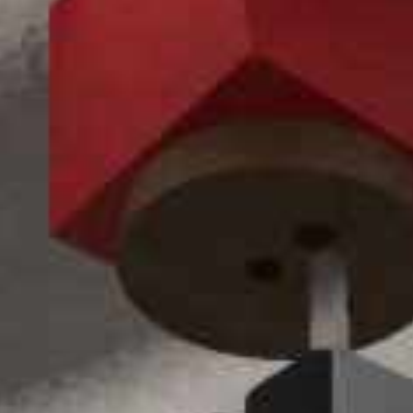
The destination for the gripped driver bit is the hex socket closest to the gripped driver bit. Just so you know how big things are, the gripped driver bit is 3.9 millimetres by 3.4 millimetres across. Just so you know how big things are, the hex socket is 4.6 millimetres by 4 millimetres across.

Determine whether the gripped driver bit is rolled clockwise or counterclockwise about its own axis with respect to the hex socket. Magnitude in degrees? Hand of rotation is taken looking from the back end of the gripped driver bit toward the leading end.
Can't tell exactly from this view: probably between 7° clockwise and 29° counterclockwise. I'd look again from closer, or from another side.
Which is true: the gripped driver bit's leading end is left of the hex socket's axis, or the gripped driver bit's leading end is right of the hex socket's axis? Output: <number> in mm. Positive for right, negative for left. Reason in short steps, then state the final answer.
Leading end at x=328, y=258, hex socket at x=314, y=238
Gap along the axis ≈ 1.5 mm
Pushed straight in, it lands at x=328, y=244
Its miss has a component of 13.7 px right
Scale that way ≈ 9.58 px/mm
Offset = 13.7 / 9.58 = 1.4 mm
Answer: 1.4
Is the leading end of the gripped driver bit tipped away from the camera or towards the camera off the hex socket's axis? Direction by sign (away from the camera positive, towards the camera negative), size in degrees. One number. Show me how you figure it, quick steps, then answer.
Leading end at x=328, y=258
10 mm back along its center line: x=328, y=357
If it were straight, that would be at x=328, y=357
The difference has a component of 0.0 px away from the camera
At about 5.75 px/mm, that's 0.0 / 5.75 = 0.0 mm
Its back end leans asin(0.0 / 10) = 0° that way
Answer: 0
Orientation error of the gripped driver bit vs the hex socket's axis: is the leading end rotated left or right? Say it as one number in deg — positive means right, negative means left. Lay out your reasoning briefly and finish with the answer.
Leading end at x=328, y=258
10 mm back along its center line: x=328, y=357
If it were straight, that would be at x=328, y=357
The difference has a component of 0.0 px left
At about 10.73 px/mm, that's 0.0 / 10.73 = 0.0 mm
Its back end leans asin(0.0 / 10) = 0° that way
Answer: 0
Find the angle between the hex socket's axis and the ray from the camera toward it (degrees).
56
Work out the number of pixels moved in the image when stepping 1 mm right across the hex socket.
9.6
